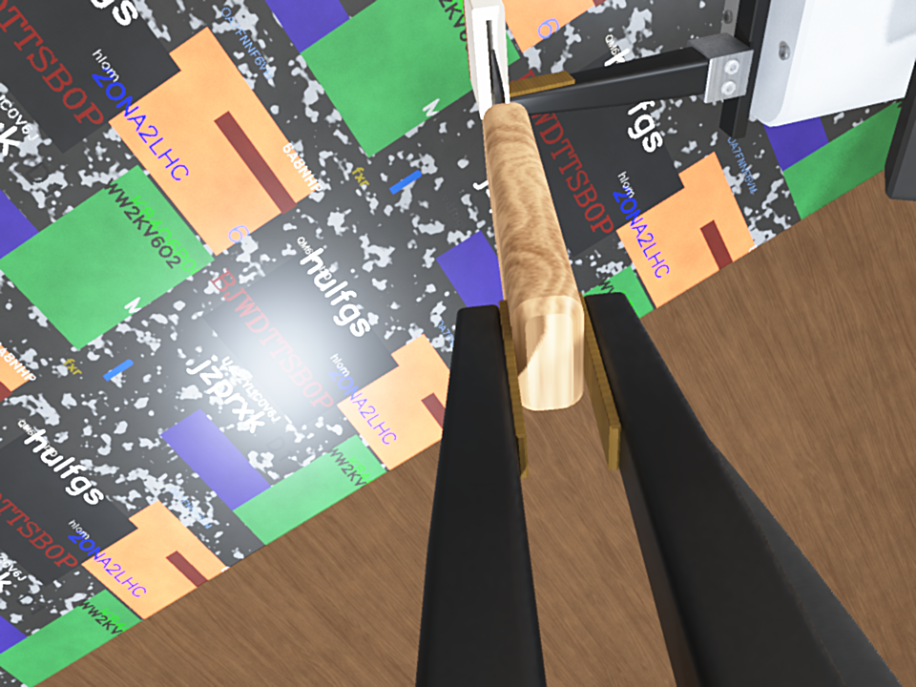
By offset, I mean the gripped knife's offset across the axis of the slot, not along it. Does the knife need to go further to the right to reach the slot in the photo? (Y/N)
Y

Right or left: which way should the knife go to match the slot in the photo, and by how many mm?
Right, 1.4 mm

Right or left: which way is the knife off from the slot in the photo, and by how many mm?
Left, 1.4 mm

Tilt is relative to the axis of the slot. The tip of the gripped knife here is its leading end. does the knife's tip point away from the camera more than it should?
yes

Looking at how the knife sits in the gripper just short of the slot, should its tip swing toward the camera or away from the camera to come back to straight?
Its tip should swing 7° toward the camera.

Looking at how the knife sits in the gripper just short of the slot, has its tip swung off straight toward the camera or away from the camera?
Its tip has swung 7° away from the camera.

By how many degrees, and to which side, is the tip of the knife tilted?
2° to the right

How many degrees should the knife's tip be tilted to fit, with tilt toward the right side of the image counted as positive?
-2°

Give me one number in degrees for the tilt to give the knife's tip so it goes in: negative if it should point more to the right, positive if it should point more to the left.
+2°

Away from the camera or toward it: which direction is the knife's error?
Away from the camera.

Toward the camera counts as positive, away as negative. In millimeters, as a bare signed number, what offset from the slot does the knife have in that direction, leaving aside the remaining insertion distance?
-1.8
